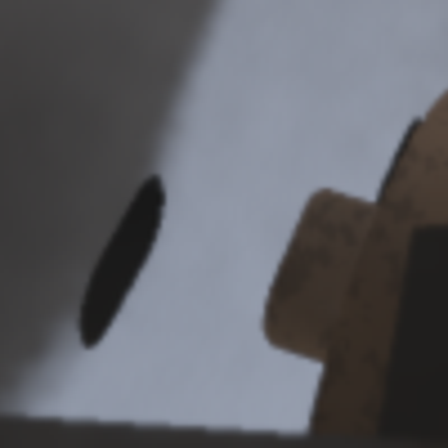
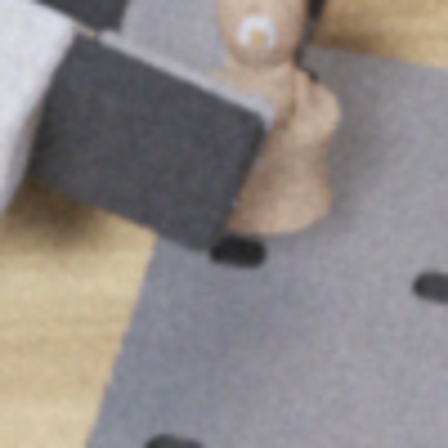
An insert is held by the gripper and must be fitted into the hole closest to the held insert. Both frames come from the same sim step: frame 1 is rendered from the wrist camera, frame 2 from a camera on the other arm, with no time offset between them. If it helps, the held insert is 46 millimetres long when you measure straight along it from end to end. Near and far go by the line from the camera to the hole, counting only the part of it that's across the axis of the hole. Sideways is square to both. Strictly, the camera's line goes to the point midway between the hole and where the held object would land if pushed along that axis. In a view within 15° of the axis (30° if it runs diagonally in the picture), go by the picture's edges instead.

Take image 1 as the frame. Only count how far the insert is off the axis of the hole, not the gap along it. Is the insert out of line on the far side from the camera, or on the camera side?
On the far side from the camera, 1 mm.
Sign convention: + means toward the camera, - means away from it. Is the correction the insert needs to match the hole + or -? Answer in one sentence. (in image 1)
The correction is +.
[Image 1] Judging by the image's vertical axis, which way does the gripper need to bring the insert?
Down
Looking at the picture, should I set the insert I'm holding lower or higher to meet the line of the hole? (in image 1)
lower
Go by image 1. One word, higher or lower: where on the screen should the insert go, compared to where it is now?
lower
